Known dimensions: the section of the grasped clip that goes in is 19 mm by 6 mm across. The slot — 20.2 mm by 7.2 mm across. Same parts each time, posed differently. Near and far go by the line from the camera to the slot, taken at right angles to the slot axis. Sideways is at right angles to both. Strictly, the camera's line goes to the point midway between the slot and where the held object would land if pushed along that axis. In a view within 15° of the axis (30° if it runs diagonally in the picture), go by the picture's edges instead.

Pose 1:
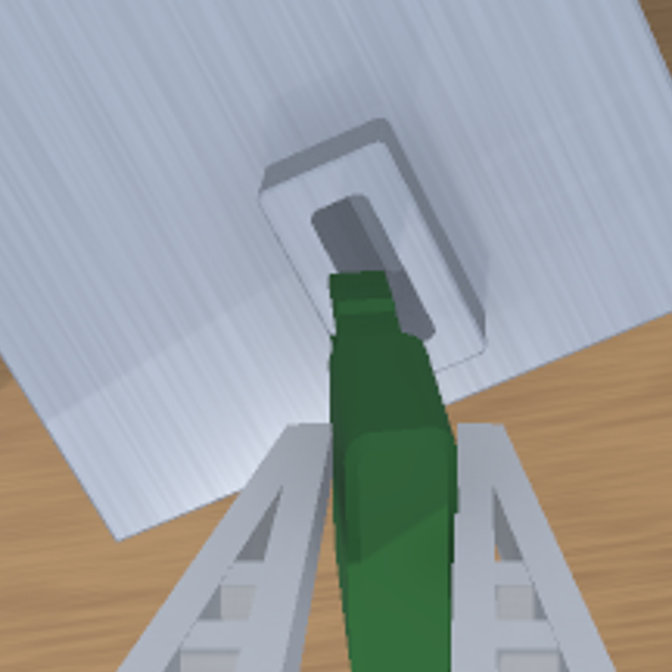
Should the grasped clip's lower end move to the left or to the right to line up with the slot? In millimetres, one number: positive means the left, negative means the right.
-0.9

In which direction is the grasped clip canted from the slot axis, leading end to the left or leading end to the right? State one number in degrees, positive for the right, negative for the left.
-7

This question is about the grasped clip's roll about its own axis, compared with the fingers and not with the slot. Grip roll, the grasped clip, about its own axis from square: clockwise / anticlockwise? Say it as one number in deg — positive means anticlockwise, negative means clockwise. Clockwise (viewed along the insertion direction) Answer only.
0

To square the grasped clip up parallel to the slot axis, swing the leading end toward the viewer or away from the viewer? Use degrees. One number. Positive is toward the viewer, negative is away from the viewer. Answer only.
5

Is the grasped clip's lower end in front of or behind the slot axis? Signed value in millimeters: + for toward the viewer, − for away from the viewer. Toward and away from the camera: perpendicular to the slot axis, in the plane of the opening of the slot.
-2.7

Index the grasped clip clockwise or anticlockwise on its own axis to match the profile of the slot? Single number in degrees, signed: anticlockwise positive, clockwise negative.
24
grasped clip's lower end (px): (358, 346)
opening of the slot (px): (373, 275)

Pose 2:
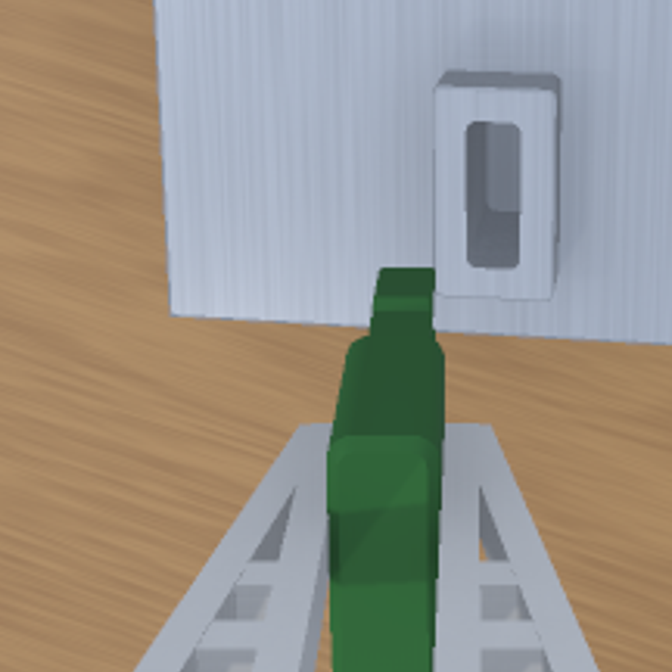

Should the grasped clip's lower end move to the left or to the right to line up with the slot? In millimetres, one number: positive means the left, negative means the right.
-3.1

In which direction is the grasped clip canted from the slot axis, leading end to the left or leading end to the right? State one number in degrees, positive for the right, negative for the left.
-7

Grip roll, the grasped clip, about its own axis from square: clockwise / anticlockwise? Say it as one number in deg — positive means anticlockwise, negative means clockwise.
0

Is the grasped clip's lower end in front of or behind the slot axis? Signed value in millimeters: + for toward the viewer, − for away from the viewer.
-5.2

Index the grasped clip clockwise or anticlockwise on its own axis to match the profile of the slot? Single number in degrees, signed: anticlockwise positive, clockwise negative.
0
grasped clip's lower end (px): (407, 342)
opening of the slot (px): (493, 196)

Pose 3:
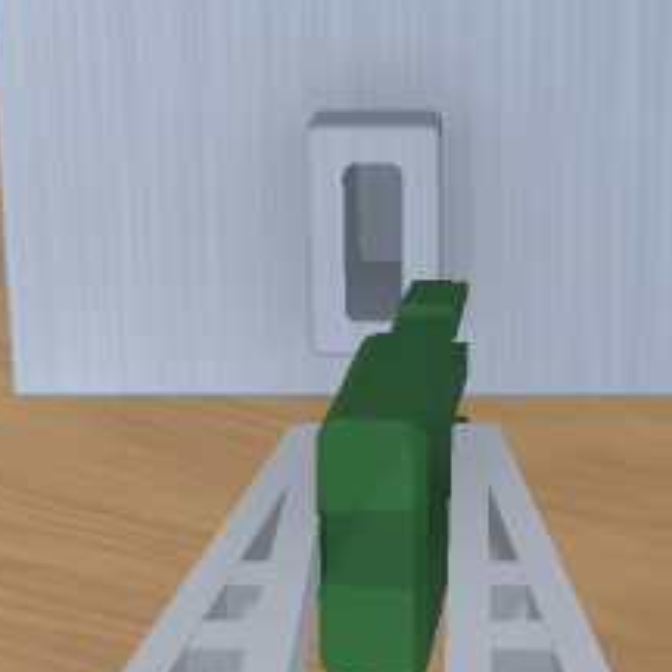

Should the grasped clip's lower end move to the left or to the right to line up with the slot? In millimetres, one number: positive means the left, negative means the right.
9.2

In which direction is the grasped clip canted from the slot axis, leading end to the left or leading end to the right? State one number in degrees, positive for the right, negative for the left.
6

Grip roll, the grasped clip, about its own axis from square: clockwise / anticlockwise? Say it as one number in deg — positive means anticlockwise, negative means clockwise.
0

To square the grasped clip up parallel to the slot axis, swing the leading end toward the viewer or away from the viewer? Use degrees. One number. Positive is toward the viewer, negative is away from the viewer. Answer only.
0

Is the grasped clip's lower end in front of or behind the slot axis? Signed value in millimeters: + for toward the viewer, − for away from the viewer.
-4.0

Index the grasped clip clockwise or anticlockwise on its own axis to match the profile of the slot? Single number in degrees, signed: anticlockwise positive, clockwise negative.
0
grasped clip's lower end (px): (440, 356)
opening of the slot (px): (373, 244)

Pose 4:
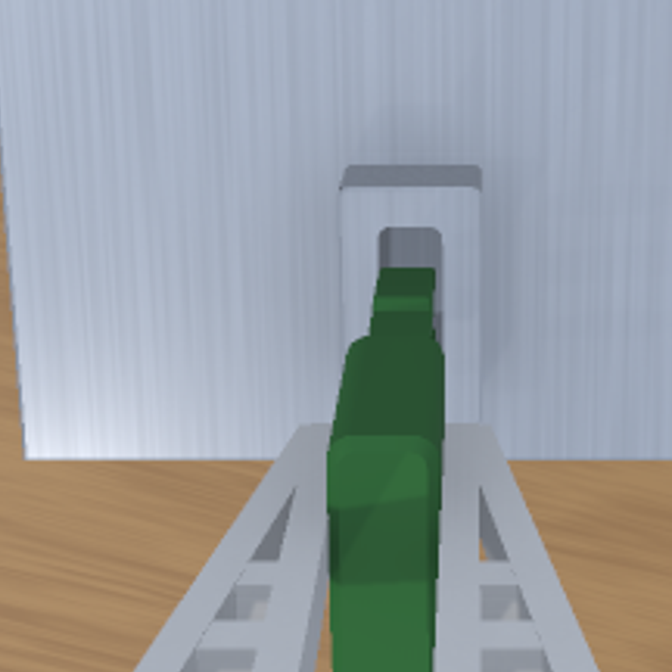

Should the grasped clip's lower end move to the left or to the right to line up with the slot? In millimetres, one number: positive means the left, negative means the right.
0.0

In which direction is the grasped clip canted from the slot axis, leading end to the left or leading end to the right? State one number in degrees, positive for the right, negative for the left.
0

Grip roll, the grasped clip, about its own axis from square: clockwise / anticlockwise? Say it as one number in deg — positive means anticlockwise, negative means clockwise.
0

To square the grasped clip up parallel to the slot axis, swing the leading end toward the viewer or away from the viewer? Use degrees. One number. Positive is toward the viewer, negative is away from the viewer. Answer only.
0

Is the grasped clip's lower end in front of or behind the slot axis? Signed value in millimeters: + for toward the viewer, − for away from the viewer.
0.0

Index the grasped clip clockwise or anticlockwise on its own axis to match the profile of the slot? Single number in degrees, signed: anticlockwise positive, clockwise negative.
0
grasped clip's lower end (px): (407, 342)
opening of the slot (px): (411, 310)

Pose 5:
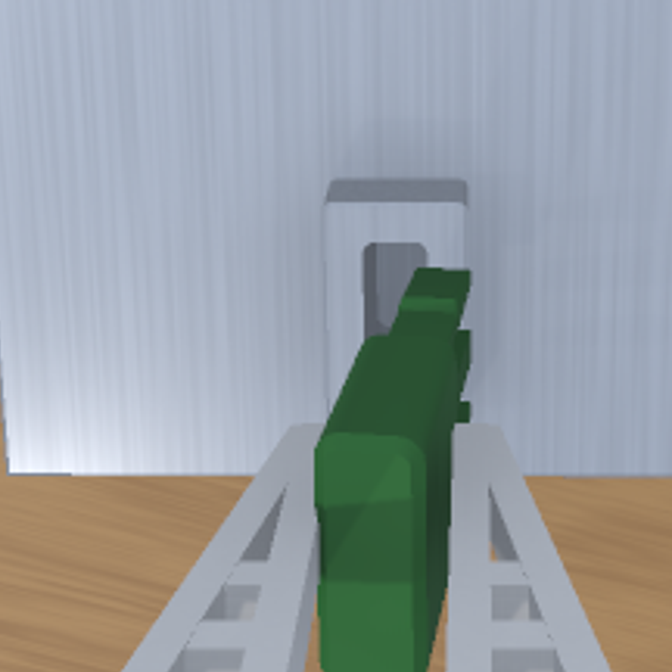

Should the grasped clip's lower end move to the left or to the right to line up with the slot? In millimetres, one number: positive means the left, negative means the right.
5.4

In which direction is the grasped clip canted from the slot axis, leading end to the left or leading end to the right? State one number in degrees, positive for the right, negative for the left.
7

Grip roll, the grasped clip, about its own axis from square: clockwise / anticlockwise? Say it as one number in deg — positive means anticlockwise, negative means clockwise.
0

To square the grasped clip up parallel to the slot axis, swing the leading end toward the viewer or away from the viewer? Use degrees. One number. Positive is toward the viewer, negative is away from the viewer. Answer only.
-1

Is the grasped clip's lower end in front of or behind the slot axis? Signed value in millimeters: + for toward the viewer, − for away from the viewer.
1.8

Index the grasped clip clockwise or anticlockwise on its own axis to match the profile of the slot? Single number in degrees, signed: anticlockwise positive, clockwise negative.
0
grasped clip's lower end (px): (443, 342)
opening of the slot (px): (395, 326)

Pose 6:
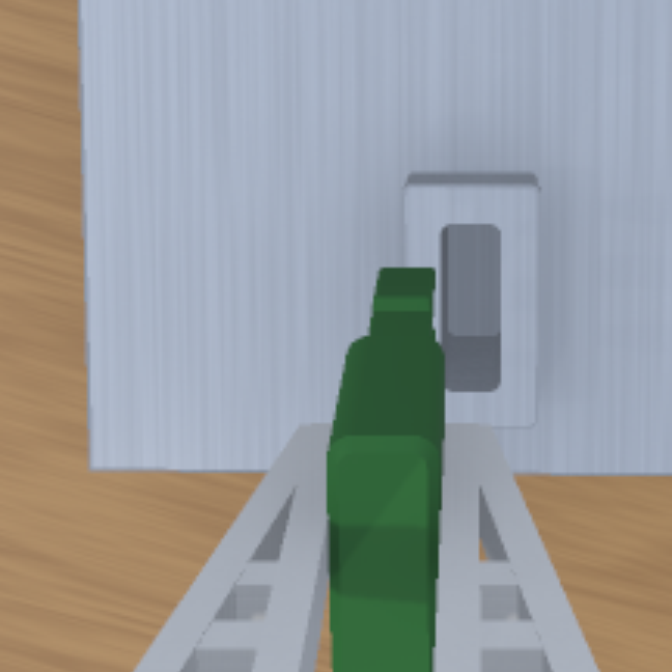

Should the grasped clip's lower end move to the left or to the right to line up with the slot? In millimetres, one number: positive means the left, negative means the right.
-6.4

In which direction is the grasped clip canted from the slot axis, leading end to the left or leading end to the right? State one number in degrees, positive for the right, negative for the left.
-2

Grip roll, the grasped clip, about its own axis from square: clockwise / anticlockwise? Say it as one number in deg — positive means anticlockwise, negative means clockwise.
0

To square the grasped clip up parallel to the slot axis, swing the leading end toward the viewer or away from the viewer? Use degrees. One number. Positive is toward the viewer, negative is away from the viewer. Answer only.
-8

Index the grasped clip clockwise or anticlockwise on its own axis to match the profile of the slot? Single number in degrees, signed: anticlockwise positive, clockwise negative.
0
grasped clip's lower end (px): (407, 342)
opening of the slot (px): (470, 308)

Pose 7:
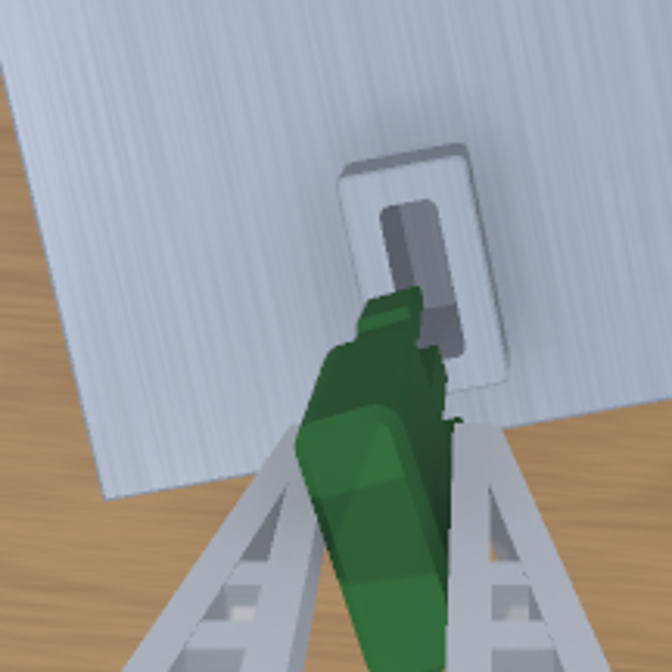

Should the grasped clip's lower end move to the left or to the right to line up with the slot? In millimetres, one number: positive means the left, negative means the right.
1.0

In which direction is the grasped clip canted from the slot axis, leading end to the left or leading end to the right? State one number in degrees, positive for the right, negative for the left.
0

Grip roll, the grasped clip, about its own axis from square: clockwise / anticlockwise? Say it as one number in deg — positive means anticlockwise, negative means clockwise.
17

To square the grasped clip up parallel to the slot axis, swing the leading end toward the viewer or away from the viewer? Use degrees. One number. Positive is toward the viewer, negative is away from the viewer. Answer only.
0

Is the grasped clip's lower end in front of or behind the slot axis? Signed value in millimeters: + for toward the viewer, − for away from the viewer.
-2.8

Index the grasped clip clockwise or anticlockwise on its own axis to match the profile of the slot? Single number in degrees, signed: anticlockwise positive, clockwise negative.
-6
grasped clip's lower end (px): (416, 366)
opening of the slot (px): (422, 282)

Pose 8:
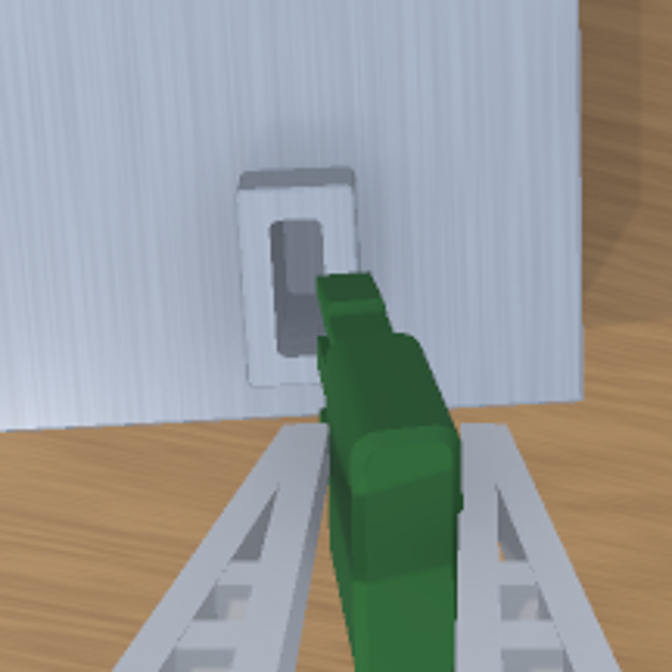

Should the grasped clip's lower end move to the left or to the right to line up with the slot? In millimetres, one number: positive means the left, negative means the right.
6.2

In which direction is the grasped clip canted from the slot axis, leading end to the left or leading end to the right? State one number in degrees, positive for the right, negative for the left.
-8

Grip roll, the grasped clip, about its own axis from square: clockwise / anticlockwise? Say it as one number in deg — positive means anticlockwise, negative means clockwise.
0

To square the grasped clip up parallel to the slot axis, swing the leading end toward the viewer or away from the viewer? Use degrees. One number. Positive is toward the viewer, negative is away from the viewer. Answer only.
2

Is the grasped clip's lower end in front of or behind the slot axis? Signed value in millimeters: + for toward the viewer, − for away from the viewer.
12.2

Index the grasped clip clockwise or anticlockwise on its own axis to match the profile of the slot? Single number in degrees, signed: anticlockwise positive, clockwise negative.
2
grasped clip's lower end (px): (345, 348)
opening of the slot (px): (299, 288)
